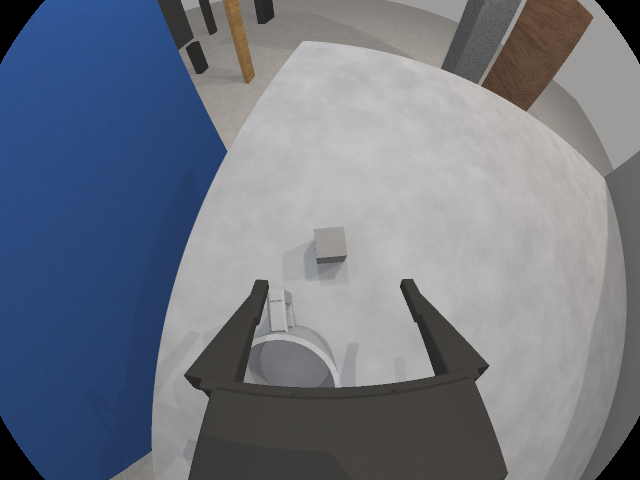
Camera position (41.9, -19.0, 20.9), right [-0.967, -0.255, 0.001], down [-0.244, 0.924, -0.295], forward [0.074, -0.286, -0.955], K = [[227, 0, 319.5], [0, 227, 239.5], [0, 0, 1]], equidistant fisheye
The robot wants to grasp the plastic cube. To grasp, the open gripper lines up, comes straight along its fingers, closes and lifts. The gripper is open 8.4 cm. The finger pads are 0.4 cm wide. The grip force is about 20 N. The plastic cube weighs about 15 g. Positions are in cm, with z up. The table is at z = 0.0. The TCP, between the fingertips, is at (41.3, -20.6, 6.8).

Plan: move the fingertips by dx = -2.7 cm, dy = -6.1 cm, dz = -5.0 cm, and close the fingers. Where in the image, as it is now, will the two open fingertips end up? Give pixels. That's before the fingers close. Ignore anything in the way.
(331, 231) and (418, 232)

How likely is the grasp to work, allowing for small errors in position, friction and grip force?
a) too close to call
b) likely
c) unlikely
c

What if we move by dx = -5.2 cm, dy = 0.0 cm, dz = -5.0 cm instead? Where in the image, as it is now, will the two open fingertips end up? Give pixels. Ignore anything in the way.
(341, 306) and (433, 301)

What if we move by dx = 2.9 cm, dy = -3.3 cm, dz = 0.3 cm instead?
(243, 223) and (368, 223)
